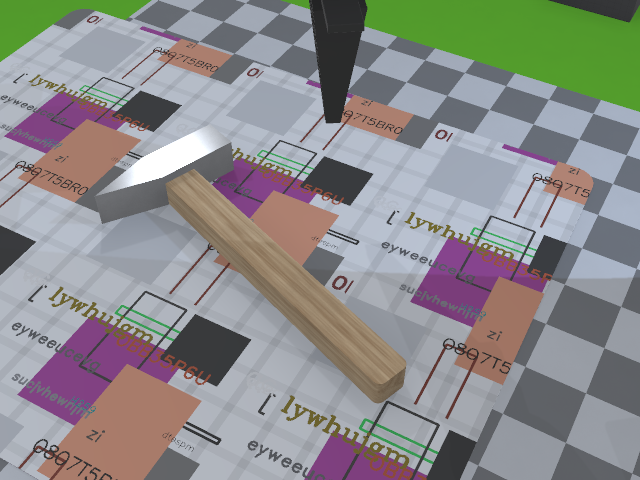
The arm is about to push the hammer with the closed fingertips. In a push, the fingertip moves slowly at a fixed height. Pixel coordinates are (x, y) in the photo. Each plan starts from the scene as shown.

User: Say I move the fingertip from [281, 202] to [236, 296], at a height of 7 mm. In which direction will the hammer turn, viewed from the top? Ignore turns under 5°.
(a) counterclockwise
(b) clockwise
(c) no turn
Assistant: b

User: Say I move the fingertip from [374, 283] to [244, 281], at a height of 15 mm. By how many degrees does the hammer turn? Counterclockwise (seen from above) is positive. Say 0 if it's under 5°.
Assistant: -19

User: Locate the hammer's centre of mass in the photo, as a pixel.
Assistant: [185, 182]

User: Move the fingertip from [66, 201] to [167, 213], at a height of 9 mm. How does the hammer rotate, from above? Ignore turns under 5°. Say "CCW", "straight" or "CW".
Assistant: CCW

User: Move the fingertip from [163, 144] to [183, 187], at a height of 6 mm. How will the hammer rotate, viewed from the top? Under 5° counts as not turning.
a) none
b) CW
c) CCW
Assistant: a

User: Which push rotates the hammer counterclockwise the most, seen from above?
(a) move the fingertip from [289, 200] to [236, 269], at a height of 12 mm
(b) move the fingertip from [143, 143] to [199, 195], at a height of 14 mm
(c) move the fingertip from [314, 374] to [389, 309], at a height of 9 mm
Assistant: (c)
